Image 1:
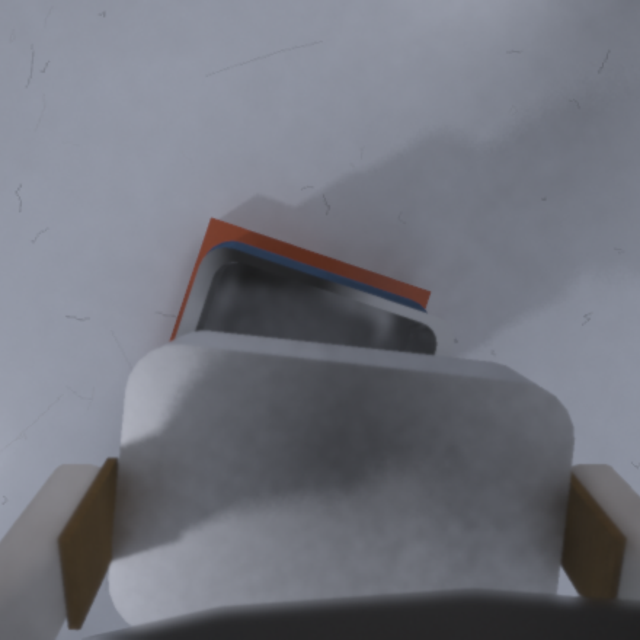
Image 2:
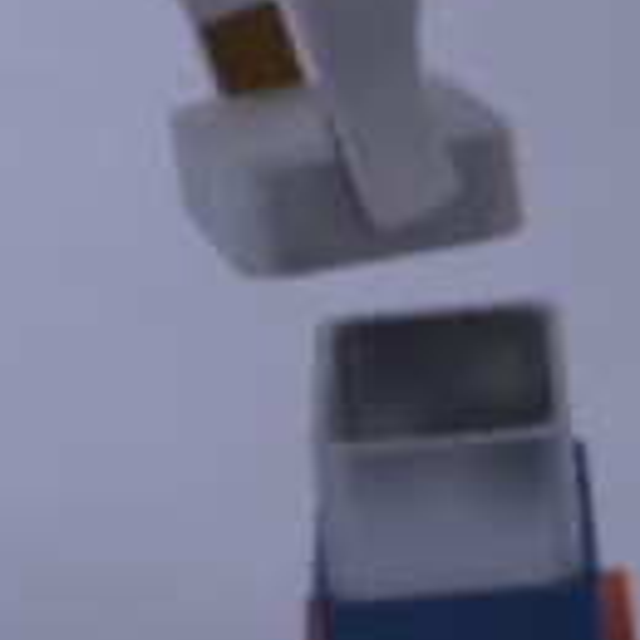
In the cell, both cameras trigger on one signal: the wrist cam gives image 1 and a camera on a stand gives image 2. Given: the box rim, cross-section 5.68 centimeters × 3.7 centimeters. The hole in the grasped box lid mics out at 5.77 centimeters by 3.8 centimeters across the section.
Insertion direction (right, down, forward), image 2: [0.05, 0.92, 0.39]

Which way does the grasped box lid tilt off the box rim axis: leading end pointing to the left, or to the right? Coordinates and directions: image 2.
Right
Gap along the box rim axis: 27.1 mm
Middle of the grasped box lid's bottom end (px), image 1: (334, 469)
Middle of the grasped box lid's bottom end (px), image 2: (349, 218)

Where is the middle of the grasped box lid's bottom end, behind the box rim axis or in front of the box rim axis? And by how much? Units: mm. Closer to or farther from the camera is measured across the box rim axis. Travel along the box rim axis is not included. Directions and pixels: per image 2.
5.3 mm in front

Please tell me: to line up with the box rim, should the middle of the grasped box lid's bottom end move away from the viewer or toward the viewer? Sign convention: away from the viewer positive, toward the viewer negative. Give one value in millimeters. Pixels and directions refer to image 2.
5.3
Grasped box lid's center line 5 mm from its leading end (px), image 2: (344, 185)
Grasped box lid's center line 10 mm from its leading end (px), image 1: (334, 496)
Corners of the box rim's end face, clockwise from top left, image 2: (317, 316), (557, 295), (572, 434), (310, 457)
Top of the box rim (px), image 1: (308, 366)

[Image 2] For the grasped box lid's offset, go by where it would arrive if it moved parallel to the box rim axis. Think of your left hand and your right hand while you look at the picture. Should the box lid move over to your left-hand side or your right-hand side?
It should move over to the right-hand side.

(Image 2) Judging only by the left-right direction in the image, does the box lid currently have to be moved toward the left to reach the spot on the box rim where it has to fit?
No
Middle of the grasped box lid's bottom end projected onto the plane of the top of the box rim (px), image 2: (368, 393)

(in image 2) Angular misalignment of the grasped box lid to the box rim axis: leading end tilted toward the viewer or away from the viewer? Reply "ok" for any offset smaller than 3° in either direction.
Toward
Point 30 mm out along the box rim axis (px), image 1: (323, 402)

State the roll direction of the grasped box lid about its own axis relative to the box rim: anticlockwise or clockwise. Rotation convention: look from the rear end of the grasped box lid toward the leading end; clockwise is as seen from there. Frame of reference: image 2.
Anticlockwise

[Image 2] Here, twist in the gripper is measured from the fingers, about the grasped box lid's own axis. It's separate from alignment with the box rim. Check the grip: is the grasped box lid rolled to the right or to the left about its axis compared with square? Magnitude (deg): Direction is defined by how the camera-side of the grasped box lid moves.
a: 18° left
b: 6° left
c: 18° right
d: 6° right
b
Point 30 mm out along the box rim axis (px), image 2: (420, 180)
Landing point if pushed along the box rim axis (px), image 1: (318, 421)
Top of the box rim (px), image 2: (439, 372)

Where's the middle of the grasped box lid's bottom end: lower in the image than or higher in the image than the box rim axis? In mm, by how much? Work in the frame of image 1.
11.7 mm lower

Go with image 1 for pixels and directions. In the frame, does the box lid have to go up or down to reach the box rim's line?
It has to go up in the frame.
